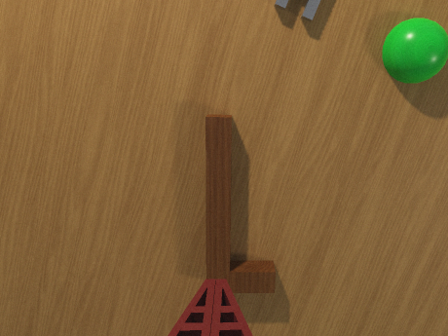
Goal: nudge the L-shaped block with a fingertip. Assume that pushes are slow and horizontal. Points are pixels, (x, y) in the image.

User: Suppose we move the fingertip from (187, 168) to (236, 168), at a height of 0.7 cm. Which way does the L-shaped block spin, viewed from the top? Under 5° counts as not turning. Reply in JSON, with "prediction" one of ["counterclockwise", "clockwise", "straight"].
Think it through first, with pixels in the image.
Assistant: In the image, it goes mostly right.
The center of mass is at (225, 220).
The push's line passes above the center of mass.
Pushing right, above the center of mass, turns it clockwise.
Answer: {"prediction": "clockwise"}
